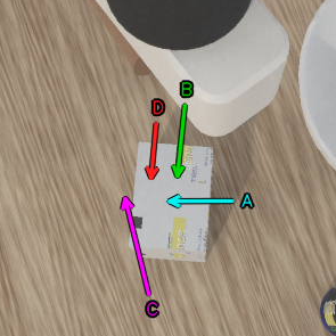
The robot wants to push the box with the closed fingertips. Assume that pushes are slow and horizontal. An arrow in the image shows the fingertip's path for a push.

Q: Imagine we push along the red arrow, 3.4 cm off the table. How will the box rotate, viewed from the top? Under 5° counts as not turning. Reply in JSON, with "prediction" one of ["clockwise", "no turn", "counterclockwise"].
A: {"prediction": "counterclockwise"}
